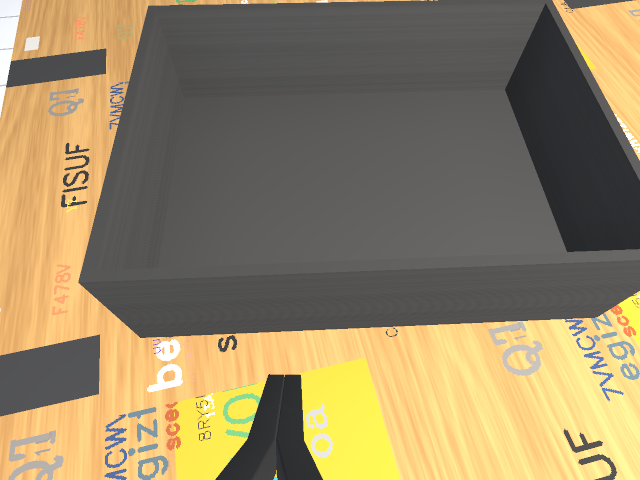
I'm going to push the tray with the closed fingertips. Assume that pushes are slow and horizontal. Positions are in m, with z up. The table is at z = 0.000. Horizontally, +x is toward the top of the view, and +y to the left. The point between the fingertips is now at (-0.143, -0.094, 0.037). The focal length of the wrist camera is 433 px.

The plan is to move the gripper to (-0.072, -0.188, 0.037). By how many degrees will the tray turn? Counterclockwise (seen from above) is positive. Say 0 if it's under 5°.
19
